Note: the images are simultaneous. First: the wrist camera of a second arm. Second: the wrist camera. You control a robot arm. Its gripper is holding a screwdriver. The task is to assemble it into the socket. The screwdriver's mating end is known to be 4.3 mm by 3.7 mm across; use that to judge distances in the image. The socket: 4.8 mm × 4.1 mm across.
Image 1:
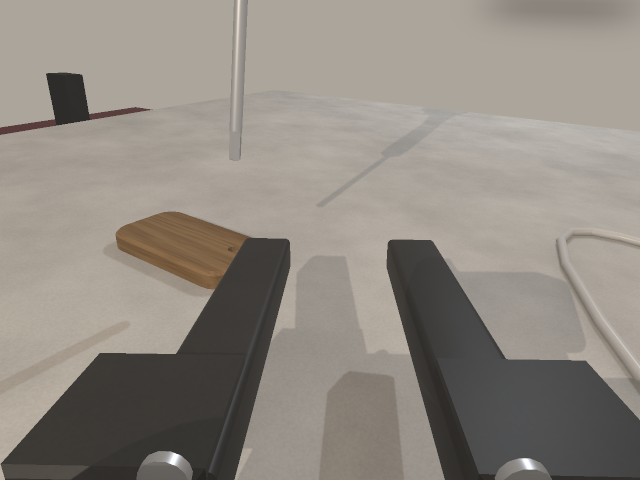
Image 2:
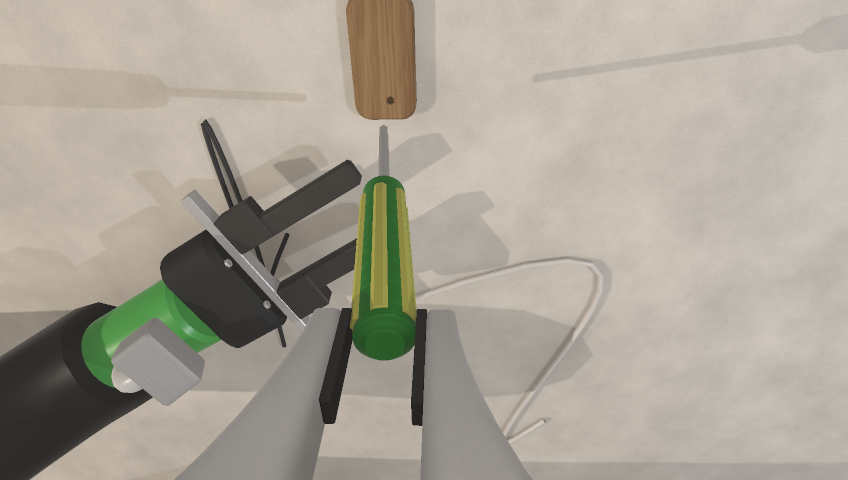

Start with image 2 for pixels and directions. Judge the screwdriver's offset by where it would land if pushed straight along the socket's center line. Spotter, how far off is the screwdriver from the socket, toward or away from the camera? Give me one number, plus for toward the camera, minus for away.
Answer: -2.2 mm
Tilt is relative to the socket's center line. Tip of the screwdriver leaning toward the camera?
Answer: No
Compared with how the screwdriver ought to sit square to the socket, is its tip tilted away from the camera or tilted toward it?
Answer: Away from the camera
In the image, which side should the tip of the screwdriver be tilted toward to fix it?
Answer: Right
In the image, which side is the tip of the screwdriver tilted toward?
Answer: Left
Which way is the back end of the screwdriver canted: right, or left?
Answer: It's canted right.
